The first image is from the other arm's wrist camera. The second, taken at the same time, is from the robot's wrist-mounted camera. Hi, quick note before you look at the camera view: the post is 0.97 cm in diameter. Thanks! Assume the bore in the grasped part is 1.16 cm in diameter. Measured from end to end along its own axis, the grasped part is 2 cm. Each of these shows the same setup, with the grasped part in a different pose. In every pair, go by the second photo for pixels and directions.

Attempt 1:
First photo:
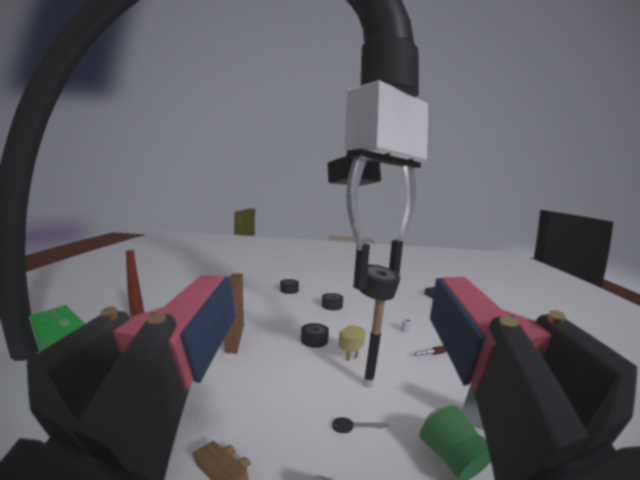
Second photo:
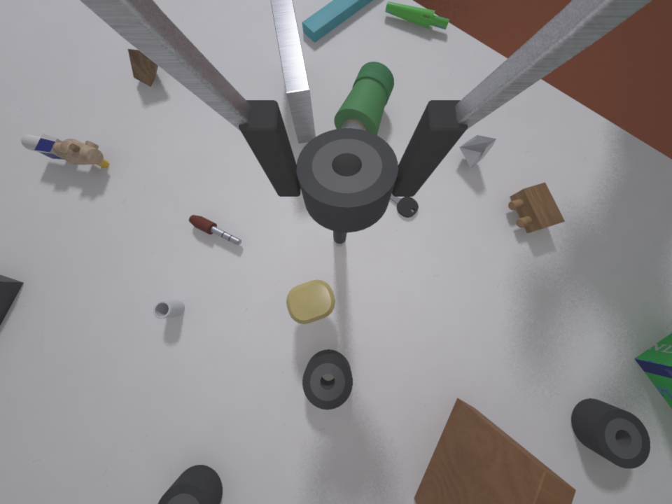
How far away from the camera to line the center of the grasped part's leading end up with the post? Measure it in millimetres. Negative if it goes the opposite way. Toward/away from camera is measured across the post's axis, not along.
6
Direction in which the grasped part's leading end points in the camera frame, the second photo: [0.03, 0.39, 0.92]
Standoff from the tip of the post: 8 mm

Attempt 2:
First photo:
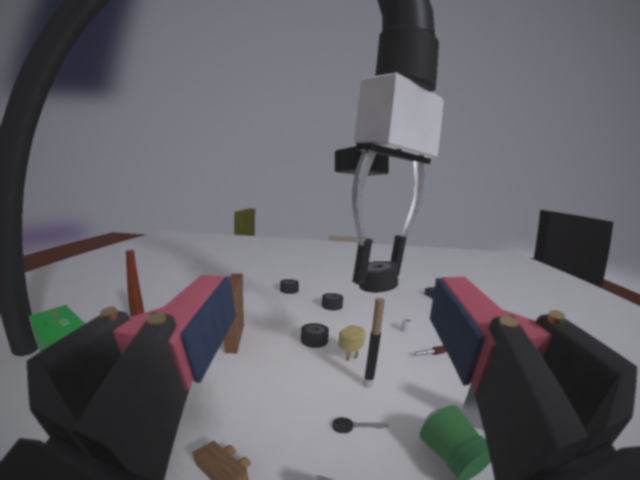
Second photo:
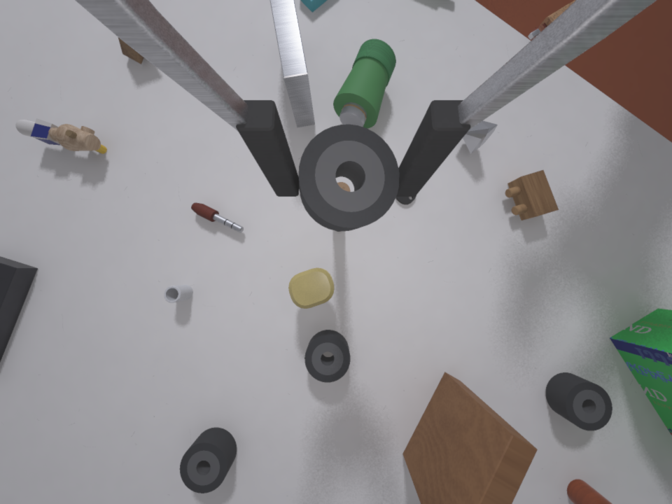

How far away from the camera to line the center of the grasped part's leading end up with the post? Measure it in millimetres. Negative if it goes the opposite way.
4
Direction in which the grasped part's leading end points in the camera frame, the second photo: [-0.14, -0.02, 0.99]
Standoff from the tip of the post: 13 mm

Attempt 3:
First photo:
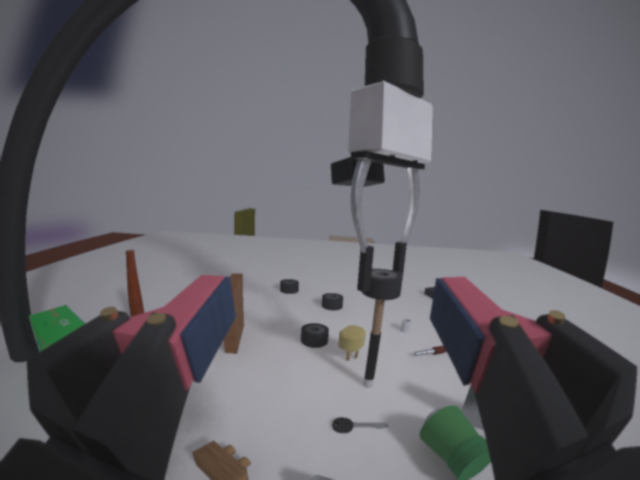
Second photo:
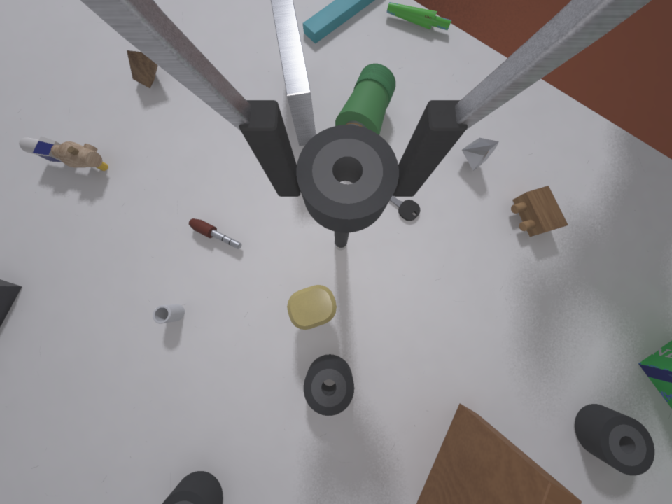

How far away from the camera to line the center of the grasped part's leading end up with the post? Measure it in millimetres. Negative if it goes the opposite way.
0
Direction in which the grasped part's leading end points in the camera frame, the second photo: [0.00, 0.18, 0.98]
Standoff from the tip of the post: 6 mm
